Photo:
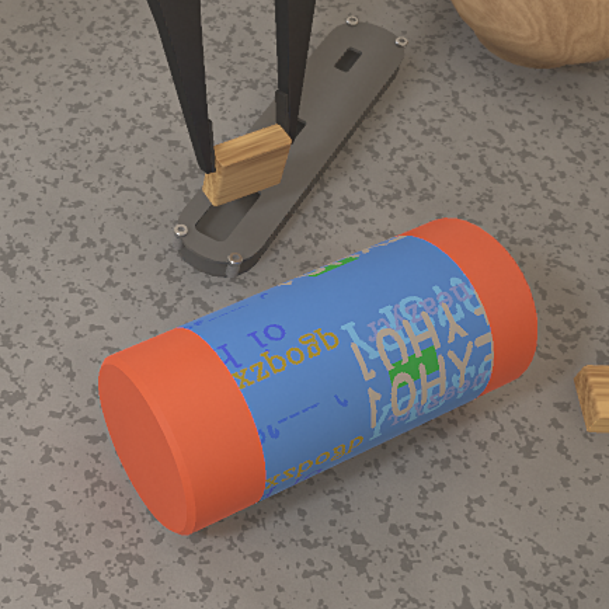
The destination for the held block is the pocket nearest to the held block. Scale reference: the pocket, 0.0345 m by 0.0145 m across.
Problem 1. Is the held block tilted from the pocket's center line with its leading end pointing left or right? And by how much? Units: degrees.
0°
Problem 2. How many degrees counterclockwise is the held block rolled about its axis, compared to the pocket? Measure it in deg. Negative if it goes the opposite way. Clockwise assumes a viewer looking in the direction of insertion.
-30
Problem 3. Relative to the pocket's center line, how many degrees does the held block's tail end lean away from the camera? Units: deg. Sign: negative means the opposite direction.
0
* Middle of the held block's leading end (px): x=241, y=185
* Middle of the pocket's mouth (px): x=228, y=209
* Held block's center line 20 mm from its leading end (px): x=249, y=149
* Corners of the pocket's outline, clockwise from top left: x=233, y=176, x=263, y=191, x=222, y=244, x=191, y=228
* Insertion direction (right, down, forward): [0.00, 0.52, 0.85]
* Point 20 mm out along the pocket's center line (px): x=235, y=176
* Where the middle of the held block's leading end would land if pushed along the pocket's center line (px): x=235, y=212
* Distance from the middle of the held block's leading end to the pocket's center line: 3.0 mm
